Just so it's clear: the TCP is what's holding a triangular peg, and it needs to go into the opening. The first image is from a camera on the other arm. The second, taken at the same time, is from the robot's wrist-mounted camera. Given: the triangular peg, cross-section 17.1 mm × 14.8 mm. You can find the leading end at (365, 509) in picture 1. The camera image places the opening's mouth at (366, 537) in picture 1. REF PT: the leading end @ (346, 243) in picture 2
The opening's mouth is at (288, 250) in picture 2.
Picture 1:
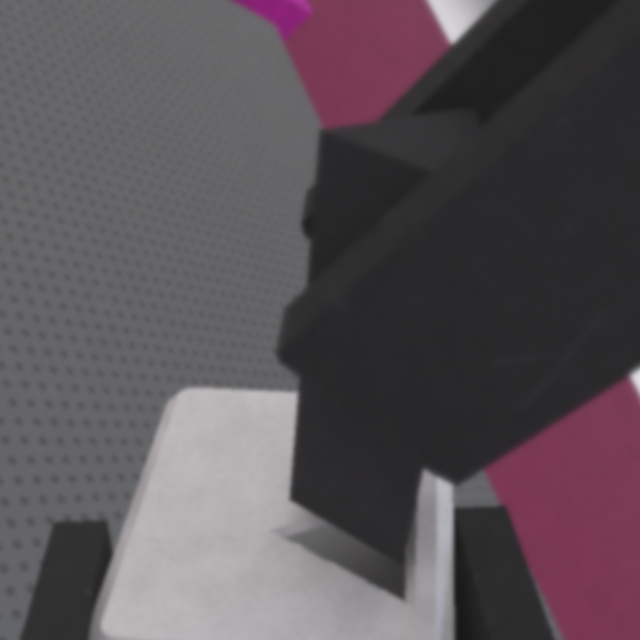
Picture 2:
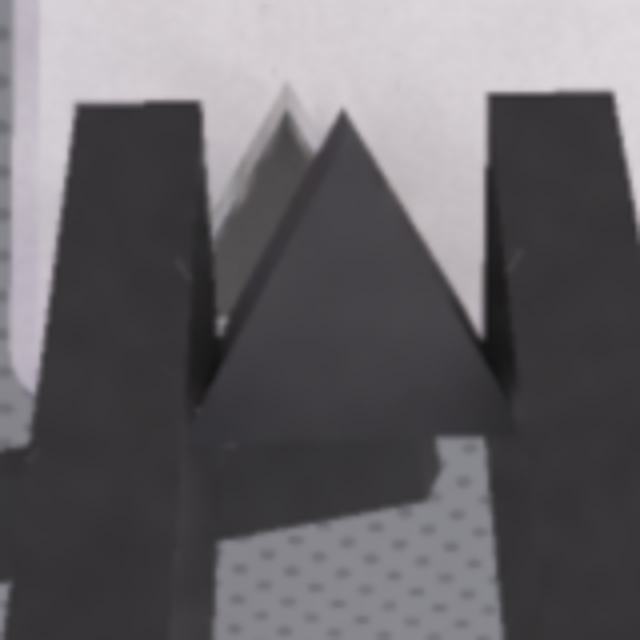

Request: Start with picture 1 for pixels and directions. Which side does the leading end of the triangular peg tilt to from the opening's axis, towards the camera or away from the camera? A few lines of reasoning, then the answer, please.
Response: If it were straight, the triangular peg would be seen about 44° from end-on
It's seen about 43° from end-on
Its rear end leans 44 - 43 = 1° towards the camera, so its leading end points away from the camera
=> Away
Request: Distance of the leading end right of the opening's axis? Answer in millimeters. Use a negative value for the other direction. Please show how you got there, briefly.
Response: Leading end at (365, 509), opening at (366, 537)
Gap along the axis ≈ 0.8 mm
Pushed straight in, it lands at (365, 513)
Its miss has a component of 2.0 px left
Scale that way ≈ 7.9 px/mm
Offset = 2.0 / 7.9 = 0.3 mm
=> -0.3
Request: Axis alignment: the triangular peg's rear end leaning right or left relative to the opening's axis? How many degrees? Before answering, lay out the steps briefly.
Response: Leading end at (365, 509)
30 mm back along its center line: (397, 318)
If it were straight, that would be at (369, 312)
The difference has a component of 27.6 px right
At about 9.44 px/mm, that's 27.6 / 9.44 = 2.9 mm
Its rear end leans asin(2.9 / 30) = 6° that way, so its leading end points left
=> 6° right
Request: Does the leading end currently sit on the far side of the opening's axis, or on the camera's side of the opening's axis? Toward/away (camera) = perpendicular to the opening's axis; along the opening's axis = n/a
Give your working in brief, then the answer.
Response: Leading end at (365, 509), opening at (366, 537)
Gap along the axis ≈ 0.8 mm
Pushed straight in, it lands at (365, 513)
Its miss has a component of 23.9 px away from the camera
Scale that way ≈ 5.76 px/mm
Offset = 23.9 / 5.76 = 4.1 mm
=> Far side
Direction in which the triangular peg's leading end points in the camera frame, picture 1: [-0.05, 0.73, 0.69]
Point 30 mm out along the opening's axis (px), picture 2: (288, 248)
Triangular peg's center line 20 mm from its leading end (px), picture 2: (347, 273)
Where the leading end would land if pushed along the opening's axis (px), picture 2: (345, 243)
